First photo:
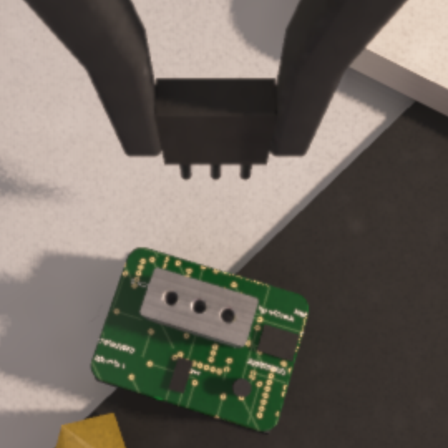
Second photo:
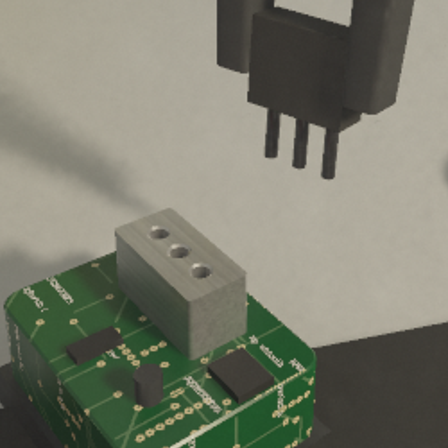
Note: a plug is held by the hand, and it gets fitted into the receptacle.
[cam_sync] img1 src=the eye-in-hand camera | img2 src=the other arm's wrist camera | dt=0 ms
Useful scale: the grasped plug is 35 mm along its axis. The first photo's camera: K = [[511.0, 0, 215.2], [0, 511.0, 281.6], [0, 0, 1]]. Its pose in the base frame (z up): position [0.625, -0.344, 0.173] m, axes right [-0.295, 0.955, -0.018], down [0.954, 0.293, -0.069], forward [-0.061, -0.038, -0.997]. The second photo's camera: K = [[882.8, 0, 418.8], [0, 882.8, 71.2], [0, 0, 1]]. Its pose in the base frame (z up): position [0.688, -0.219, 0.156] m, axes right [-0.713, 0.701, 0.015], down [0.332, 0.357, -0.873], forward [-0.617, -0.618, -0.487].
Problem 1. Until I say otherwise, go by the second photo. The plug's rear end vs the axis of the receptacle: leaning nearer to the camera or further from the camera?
Further

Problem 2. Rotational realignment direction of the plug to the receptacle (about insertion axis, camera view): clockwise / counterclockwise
clockwise

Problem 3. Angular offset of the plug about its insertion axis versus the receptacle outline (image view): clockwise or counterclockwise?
counterclockwise

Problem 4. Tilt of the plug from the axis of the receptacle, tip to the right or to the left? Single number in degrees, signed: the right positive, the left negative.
-3

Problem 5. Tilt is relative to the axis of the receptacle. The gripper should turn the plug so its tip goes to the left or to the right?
So the tip goes to the right.

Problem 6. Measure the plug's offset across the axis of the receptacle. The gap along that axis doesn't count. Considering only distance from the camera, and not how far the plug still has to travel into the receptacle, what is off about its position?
It is too far from the camera

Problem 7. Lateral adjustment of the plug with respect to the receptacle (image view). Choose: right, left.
Left

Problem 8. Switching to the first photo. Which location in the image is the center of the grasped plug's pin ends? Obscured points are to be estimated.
[215, 174]

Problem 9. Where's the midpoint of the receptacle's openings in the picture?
[199, 306]

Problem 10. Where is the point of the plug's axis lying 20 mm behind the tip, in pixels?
[215, 135]

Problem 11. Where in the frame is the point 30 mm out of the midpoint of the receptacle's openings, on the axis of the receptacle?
[196, 289]

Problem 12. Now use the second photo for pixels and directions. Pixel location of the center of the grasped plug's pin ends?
[298, 166]

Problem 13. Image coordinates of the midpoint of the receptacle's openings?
[179, 251]

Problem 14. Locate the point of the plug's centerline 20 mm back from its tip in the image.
[305, 86]

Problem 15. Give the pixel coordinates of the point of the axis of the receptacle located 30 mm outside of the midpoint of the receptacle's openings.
[175, 121]

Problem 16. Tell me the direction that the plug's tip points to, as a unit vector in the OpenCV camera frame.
[-0.12, 0.93, 0.33]

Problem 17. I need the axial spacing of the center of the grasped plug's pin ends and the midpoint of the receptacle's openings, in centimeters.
0.4

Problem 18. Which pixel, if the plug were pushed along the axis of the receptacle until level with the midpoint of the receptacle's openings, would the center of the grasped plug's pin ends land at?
[298, 181]

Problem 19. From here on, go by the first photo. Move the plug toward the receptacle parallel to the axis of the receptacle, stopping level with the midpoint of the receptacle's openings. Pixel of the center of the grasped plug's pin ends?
[215, 180]
